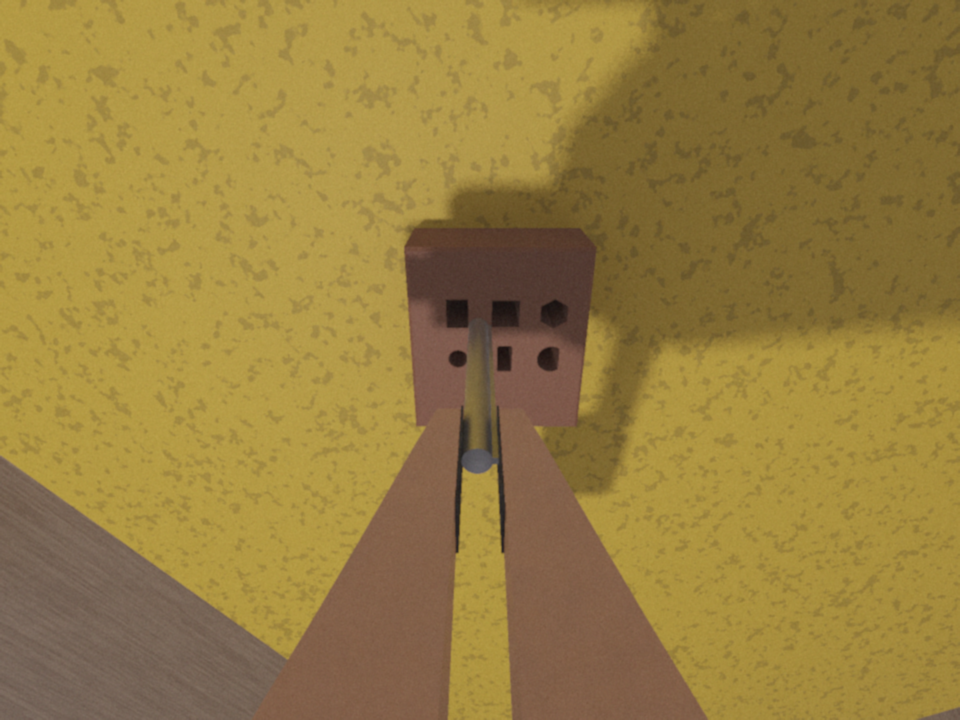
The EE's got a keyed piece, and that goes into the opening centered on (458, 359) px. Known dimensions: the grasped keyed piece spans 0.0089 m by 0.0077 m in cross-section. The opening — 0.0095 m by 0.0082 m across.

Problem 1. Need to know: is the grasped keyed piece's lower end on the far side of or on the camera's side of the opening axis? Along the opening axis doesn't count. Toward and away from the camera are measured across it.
Camera's side
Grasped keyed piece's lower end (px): (478, 327)
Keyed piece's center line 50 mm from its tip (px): (477, 392)
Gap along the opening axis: 10 mm
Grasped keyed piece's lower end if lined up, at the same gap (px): (457, 369)
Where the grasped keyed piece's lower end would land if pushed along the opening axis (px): (478, 317)
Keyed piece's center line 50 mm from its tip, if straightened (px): (477, 392)
